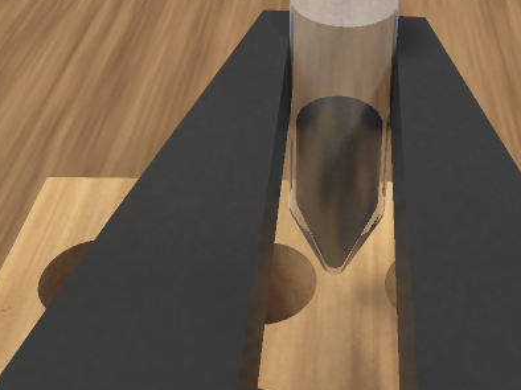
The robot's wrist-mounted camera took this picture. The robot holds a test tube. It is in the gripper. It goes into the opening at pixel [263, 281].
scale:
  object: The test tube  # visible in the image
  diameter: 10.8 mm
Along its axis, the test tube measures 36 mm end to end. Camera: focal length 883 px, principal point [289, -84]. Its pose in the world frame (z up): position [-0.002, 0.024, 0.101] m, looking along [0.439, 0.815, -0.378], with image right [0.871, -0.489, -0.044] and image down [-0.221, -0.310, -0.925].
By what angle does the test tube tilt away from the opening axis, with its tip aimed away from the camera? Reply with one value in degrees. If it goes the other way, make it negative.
4

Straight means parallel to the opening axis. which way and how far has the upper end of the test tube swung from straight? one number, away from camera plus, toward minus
-4°

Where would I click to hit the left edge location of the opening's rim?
[209, 284]

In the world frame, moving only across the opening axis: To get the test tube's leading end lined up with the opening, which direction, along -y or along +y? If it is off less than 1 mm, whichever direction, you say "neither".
+y

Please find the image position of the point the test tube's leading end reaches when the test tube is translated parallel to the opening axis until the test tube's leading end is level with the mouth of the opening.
[335, 298]

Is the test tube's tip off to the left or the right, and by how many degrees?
The left, 3°

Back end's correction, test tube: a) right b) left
b

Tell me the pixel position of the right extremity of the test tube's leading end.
[345, 264]

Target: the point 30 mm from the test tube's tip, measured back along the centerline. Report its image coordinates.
[342, 51]

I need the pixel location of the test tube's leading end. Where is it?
[334, 265]

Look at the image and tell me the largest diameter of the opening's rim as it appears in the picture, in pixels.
108 px

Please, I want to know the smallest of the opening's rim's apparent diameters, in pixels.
81 px

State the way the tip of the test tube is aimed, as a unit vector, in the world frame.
[-0.01, 0.08, -1.00]

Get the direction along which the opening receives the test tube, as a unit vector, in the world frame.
[0.00, 0.00, -1.00]

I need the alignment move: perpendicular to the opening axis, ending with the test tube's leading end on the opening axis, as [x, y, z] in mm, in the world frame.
[-6.1, 6.9, 0.0]

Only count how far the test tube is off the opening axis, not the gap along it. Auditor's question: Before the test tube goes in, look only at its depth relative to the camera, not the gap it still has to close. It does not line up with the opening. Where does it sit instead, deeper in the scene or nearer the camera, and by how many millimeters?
Nearer the camera, 3.3 mm

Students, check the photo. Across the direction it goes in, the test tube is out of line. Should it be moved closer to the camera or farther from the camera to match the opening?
Farther

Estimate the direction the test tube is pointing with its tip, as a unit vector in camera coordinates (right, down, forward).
[-0.01, 0.90, 0.44]

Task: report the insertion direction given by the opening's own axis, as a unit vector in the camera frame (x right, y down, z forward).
[0.04, 0.92, 0.38]
